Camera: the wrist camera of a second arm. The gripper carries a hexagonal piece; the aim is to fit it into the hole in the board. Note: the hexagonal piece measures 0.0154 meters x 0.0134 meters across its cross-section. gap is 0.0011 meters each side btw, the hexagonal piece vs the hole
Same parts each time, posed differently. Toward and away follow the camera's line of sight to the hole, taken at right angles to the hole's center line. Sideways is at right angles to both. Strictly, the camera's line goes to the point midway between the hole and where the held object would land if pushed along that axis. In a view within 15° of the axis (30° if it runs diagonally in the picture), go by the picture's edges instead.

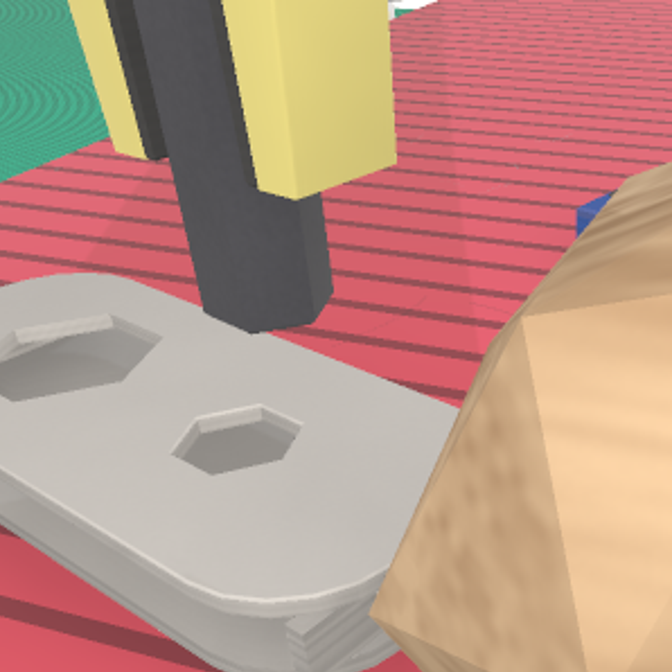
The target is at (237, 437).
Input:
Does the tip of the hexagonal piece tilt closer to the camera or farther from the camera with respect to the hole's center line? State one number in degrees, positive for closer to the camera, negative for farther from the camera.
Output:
-2

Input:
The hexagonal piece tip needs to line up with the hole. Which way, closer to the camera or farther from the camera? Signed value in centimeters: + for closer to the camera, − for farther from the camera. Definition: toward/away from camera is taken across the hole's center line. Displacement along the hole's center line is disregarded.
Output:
-0.89

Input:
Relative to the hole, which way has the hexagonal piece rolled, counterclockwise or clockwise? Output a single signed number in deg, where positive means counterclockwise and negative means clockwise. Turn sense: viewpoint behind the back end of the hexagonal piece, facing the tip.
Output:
0

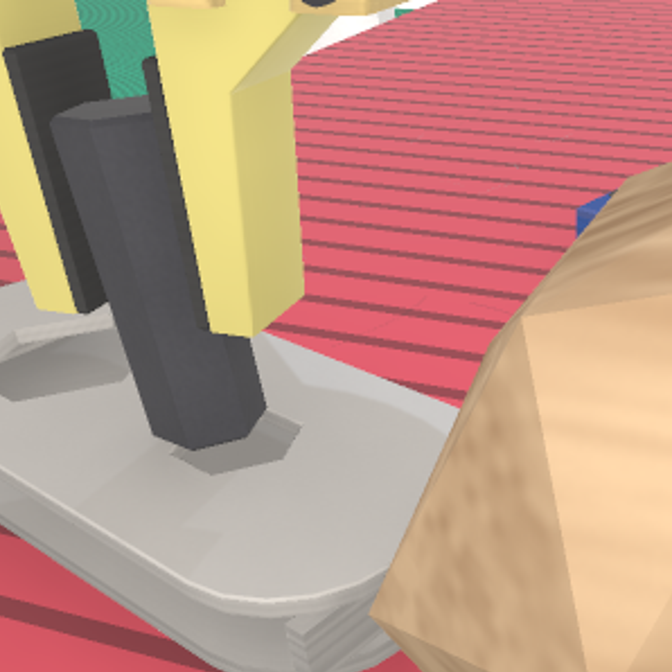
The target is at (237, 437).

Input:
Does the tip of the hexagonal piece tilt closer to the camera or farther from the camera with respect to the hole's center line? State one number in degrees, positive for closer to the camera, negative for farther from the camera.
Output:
+4

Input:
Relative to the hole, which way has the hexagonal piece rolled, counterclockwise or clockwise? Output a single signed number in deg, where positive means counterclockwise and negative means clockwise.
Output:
+2

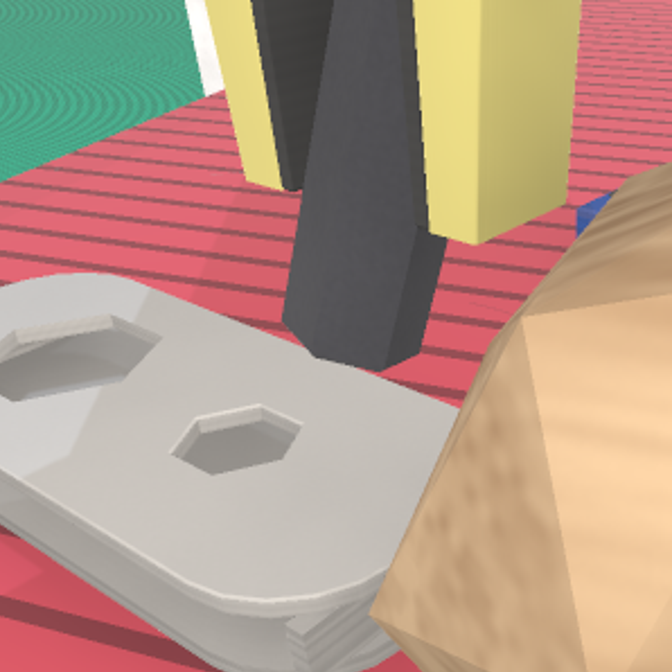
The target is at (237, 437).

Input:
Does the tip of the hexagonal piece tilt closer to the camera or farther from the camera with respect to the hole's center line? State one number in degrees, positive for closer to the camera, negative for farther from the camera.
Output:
0

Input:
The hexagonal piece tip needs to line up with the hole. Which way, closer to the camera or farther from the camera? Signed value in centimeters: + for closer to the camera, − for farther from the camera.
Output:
-2.09

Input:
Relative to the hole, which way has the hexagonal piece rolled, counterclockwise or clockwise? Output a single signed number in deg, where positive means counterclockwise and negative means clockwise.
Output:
-18

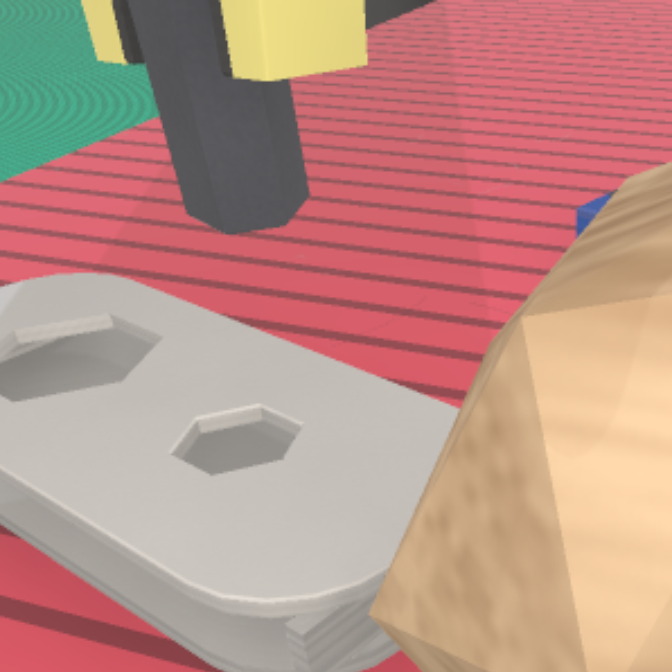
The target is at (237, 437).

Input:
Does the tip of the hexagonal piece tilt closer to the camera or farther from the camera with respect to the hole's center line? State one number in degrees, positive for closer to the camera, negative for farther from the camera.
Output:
-6

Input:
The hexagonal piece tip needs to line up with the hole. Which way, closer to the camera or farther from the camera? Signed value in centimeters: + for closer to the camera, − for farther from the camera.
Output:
+0.61

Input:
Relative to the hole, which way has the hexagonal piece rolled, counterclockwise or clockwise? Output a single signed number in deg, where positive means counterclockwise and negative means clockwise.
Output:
-4

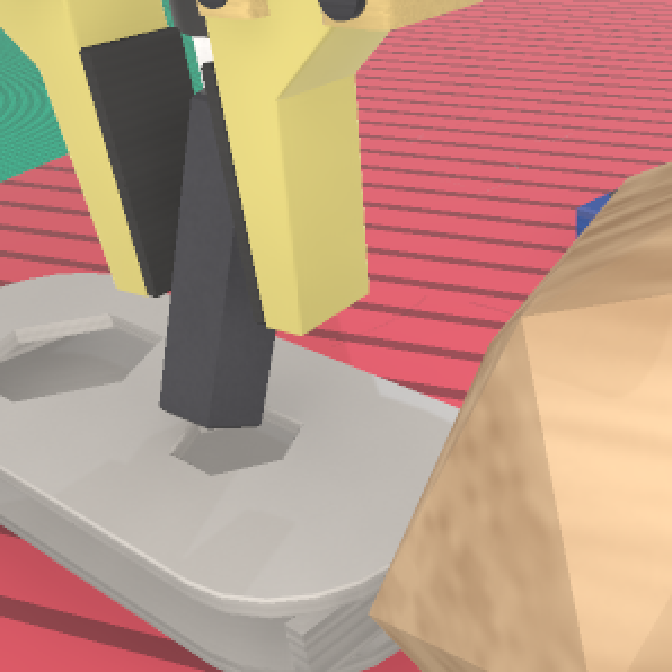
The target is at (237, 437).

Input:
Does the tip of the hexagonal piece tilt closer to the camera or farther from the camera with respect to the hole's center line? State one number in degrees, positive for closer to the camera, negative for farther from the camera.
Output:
+5

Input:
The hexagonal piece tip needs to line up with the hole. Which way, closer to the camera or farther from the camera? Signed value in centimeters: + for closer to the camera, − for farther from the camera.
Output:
+0.44

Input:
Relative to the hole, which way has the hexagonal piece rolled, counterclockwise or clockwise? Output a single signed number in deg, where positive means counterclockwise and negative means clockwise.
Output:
+17

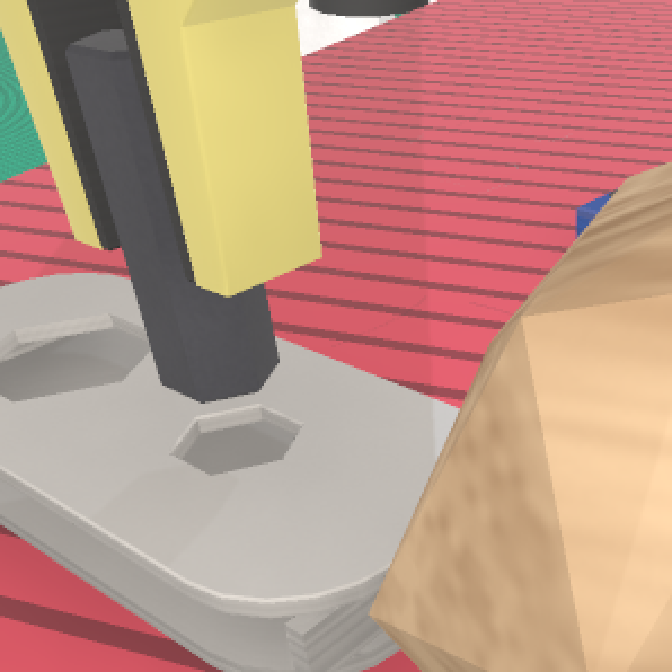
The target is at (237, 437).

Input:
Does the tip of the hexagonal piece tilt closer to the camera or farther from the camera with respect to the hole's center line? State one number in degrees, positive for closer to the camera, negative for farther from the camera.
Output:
0

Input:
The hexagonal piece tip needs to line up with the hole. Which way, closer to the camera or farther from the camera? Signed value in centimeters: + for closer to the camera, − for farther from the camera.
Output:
0.00

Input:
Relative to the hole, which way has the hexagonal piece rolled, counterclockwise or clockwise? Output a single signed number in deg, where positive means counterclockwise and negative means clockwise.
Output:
0

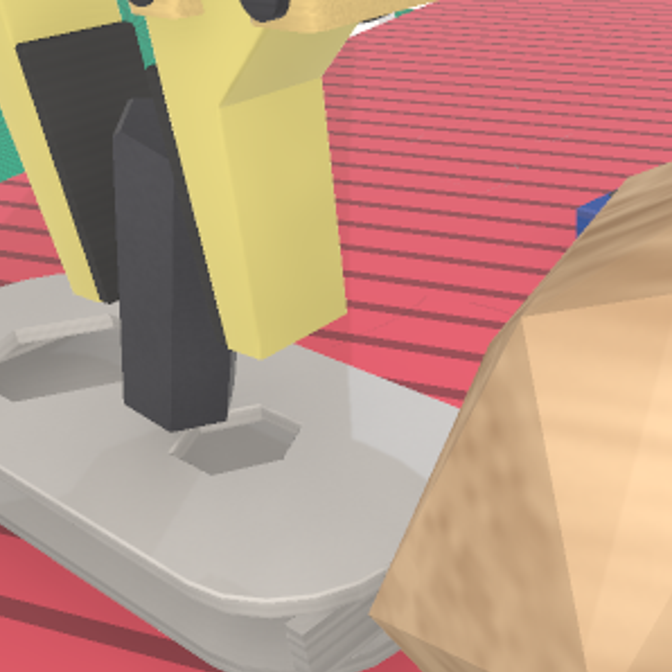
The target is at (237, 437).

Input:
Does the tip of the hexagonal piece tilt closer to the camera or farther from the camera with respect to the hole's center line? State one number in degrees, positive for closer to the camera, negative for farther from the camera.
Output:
-18

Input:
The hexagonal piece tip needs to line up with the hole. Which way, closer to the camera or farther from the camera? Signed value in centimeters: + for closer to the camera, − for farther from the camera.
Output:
+0.69

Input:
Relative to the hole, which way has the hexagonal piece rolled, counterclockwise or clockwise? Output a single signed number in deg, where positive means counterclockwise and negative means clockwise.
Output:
+12

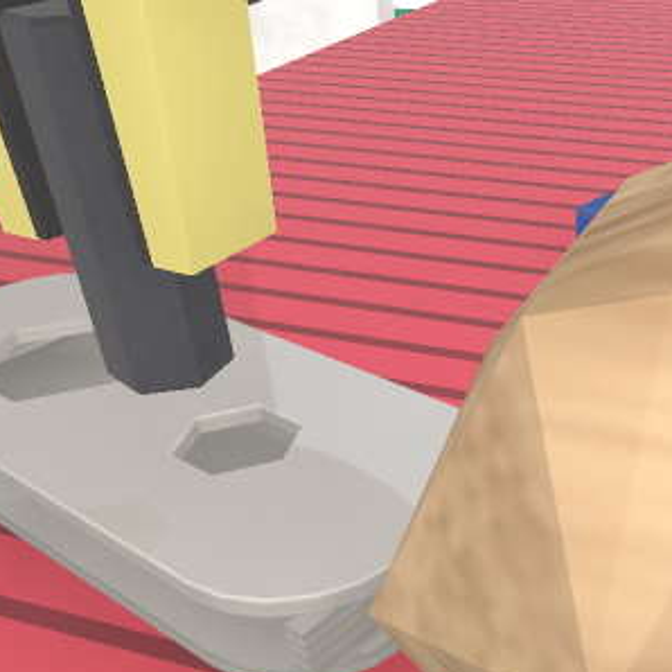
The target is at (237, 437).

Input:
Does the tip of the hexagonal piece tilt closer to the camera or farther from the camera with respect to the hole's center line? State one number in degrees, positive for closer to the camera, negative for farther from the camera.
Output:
+1

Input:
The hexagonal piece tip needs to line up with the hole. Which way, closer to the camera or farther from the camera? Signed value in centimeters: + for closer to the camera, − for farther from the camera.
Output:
-0.23

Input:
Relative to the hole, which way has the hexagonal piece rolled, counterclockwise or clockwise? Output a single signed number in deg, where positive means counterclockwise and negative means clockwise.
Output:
-8
